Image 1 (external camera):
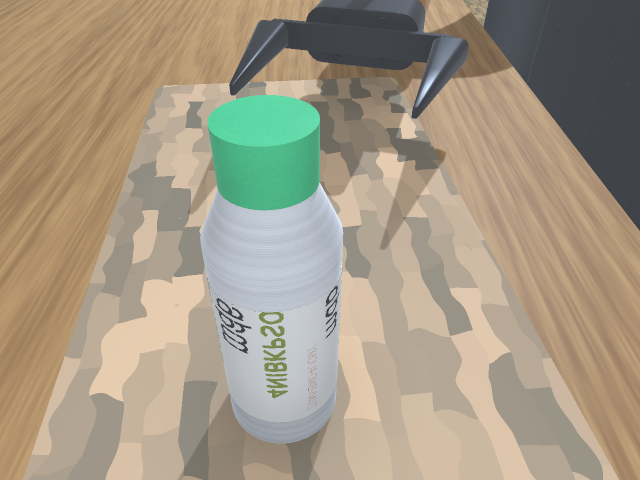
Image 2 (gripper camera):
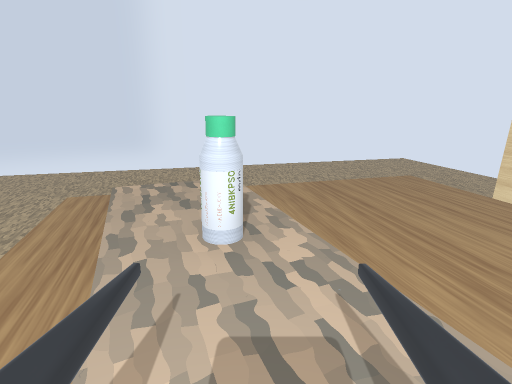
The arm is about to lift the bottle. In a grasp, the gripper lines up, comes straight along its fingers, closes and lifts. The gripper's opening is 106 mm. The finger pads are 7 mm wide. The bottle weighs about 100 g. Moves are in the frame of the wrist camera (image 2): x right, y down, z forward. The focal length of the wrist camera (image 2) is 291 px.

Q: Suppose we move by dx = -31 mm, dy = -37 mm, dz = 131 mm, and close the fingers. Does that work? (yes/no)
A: no

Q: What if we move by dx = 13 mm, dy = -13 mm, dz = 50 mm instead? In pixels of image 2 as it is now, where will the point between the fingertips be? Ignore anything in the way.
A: [271, 228]

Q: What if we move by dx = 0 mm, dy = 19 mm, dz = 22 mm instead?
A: [250, 291]

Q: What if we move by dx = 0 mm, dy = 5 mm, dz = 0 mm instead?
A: [250, 277]

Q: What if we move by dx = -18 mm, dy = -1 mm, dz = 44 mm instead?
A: [223, 248]

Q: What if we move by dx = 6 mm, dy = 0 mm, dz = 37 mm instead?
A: [260, 252]

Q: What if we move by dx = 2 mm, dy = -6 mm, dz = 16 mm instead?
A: [253, 249]

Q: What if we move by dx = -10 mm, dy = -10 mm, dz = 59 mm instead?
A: [238, 231]

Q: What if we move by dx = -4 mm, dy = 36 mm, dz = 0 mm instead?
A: [240, 342]
